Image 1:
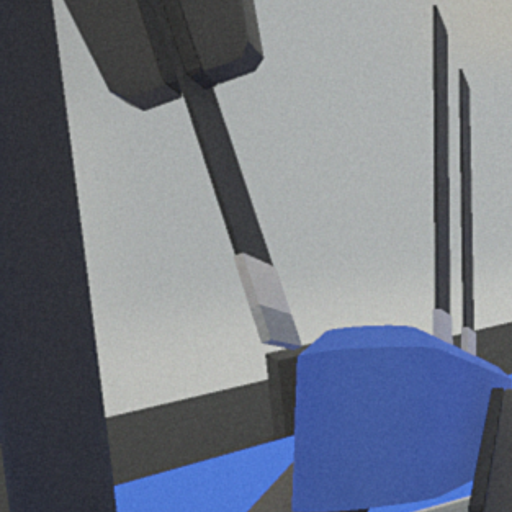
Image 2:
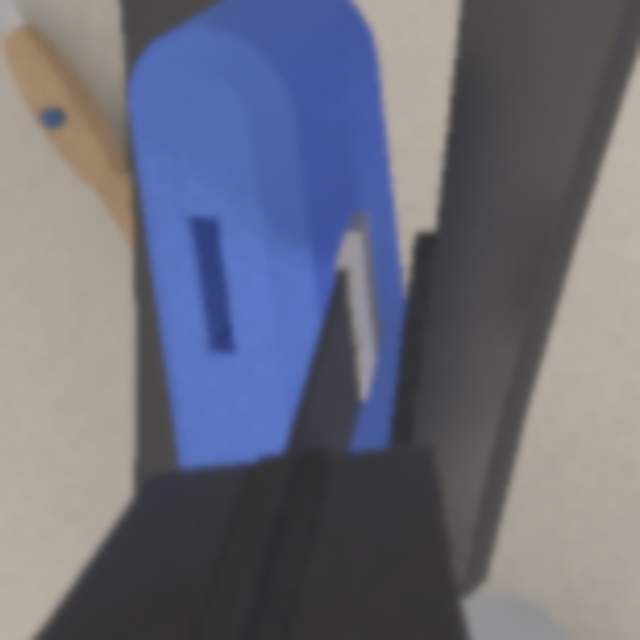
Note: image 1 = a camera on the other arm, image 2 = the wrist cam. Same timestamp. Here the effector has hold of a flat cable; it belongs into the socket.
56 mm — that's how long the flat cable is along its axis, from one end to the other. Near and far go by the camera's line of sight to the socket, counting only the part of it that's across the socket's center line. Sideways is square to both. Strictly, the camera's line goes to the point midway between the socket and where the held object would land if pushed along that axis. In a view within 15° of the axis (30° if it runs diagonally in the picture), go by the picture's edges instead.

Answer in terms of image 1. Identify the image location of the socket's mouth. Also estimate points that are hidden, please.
(404, 341)

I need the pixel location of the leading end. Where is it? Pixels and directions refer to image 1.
(282, 344)

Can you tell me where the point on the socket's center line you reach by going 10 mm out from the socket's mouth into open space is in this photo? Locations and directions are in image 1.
(405, 254)

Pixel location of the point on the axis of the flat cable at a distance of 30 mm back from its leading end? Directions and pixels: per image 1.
(204, 108)

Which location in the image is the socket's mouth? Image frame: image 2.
(211, 287)

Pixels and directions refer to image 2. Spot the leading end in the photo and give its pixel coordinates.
(366, 274)

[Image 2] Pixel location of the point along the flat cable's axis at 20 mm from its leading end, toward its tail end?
(331, 405)

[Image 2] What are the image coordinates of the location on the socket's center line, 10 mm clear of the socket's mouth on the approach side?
(136, 349)

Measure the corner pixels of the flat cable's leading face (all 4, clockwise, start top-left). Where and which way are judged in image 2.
(352, 211), (367, 210), (381, 335), (366, 336)

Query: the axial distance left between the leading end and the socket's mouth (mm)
0 mm

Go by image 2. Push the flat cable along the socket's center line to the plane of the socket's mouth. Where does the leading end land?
(369, 271)

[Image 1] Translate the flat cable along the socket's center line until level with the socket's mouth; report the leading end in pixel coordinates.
(282, 348)

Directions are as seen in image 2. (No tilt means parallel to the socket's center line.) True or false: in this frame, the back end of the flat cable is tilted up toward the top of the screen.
False

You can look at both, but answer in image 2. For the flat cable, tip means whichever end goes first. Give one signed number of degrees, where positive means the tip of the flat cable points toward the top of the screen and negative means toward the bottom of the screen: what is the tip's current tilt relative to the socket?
12

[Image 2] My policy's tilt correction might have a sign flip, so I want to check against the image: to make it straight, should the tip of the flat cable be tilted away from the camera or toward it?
The tip should be tilted toward the camera.

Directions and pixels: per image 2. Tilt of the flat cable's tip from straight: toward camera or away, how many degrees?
Away, 15°

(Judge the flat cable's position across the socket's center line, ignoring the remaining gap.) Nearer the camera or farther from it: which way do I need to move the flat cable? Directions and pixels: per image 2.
Farther from it.

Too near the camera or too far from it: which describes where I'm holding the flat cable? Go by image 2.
Too near the camera.
